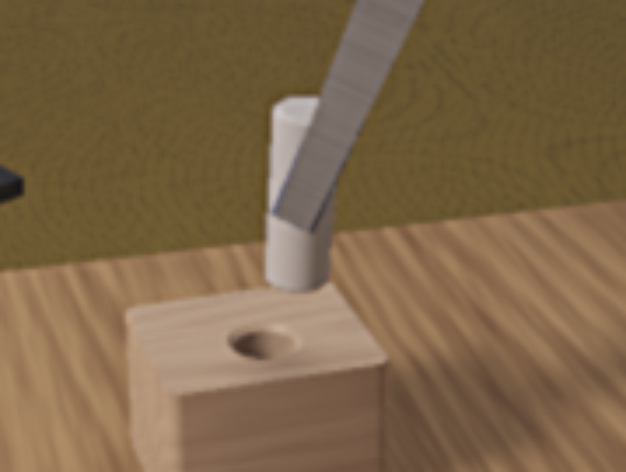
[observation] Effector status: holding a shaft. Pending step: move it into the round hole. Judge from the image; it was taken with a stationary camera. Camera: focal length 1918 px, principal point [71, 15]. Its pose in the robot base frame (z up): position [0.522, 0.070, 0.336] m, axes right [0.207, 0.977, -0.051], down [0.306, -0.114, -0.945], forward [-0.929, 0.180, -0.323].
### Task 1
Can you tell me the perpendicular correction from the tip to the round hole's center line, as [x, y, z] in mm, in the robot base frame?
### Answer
[-5.5, -10.6, 0.0]
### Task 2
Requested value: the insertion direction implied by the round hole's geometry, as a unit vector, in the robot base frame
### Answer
[0.00, 0.00, -1.00]
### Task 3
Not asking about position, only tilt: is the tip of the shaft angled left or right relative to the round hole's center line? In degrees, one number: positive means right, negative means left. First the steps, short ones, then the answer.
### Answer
Tip at [297, 280]
50 mm back along its center line: [304, 148]
If it were straight, that would be at [295, 147]
The difference has a component of 9.5 px right
At about 2.97 px/mm, that's 9.5 / 2.97 = 3.2 mm
Its upper end leans asin(3.2 / 50) = 4° that way, so its tip points left
Answer: -4
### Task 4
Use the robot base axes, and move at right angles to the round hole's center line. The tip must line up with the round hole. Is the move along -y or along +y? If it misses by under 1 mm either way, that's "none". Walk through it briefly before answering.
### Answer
Move right ≈ -11.8 mm, along [0.30, 0.95, 0.00]
Move farther from the camera ≈ 2.1 mm, along [-0.95, 0.30, 0.00]
y: -11.8 × 0.95 + 2.1 × 0.3 = -10.6 mm
Answer: -y
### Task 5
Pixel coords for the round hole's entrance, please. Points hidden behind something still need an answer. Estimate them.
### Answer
[264, 341]
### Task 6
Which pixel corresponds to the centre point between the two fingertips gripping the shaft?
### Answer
[301, 203]
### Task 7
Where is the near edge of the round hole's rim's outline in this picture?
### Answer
[264, 356]
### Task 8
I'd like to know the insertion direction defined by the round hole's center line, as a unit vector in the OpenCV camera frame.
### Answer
[0.05, 0.95, 0.32]
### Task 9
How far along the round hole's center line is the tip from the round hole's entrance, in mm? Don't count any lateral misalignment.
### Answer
24.9 mm
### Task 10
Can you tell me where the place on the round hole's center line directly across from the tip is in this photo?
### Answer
[262, 277]
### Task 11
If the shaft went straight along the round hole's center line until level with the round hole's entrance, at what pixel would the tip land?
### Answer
[297, 344]
